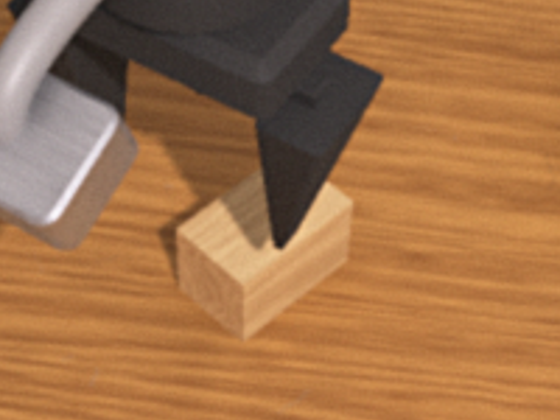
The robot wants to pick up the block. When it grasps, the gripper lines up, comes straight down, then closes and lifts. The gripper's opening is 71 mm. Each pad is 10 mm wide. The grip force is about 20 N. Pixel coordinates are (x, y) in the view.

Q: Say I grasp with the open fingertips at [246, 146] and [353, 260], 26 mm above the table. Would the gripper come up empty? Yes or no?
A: No
